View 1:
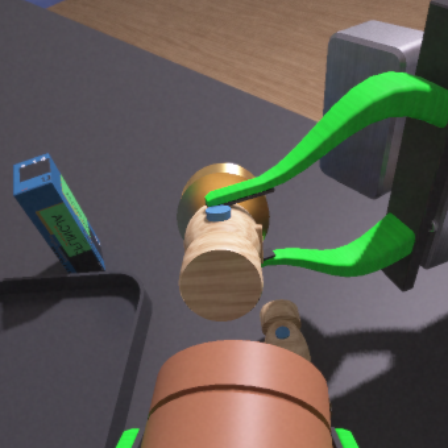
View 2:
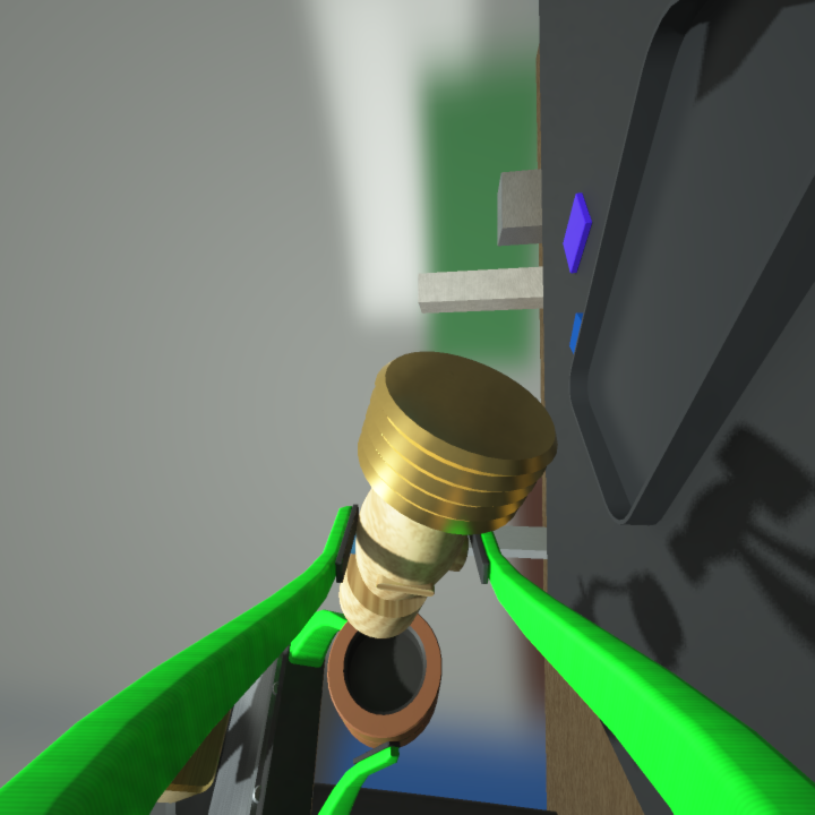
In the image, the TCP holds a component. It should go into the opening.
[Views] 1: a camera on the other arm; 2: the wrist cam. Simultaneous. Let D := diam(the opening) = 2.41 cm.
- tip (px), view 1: (221, 287)
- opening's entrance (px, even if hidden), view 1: (241, 391)
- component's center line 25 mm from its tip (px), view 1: (222, 249)
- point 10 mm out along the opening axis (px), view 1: (244, 353)
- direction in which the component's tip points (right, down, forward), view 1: [0.02, 0.52, -0.85]
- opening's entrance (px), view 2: (385, 662)
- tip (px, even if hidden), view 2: (378, 596)
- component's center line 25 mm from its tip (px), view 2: (403, 542)
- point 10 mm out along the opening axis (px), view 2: (383, 651)
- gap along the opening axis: 31 mm
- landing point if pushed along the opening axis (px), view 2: (384, 636)
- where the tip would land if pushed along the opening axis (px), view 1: (207, 389)

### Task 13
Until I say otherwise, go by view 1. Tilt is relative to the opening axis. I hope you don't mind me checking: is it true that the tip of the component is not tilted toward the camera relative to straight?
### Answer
No

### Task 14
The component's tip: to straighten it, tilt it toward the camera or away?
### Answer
Away, by 17°.

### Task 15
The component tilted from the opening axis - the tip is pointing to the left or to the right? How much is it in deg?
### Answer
right, 4 degrees

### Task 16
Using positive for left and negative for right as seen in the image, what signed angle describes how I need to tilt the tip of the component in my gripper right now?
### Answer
4°

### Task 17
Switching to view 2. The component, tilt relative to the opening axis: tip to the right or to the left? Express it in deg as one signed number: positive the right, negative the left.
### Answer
-18
